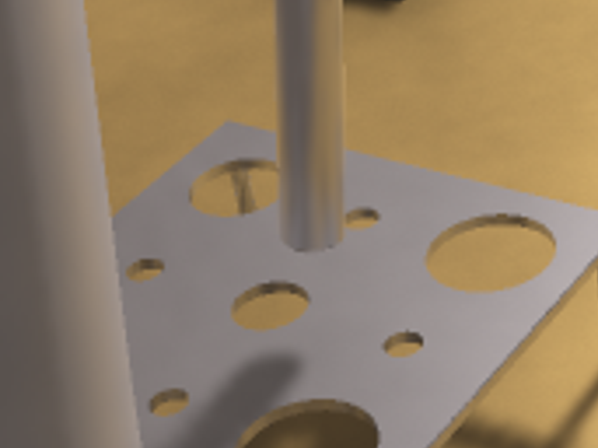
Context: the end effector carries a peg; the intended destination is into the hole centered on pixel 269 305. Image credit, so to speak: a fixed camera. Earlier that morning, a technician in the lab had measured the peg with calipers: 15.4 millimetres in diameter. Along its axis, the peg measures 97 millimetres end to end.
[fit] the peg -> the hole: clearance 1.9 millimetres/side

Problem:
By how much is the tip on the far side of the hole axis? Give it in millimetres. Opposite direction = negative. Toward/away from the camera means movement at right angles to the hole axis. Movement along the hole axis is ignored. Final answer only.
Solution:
-8.3
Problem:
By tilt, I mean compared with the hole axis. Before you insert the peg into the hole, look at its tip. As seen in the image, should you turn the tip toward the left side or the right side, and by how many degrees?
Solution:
The right side, 9 degrees
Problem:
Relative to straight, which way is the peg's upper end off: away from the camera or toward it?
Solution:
Its upper end is off away from the camera.
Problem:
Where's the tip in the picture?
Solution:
(312, 239)
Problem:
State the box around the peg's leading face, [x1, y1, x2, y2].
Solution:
[286, 226, 338, 253]
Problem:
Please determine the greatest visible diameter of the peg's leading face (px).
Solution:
52
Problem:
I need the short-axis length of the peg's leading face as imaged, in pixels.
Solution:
26
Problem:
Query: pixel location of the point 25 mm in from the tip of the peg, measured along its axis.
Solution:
(310, 145)
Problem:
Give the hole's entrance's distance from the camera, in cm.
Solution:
54.0 cm
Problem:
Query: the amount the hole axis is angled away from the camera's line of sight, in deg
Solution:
54
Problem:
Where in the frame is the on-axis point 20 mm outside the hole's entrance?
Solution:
(255, 238)
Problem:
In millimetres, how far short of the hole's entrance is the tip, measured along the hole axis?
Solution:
21.8 mm
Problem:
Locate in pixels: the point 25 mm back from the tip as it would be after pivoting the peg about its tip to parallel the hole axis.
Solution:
(294, 150)
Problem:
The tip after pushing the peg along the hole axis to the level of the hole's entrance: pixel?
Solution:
(327, 313)
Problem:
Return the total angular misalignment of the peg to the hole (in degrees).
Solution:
9
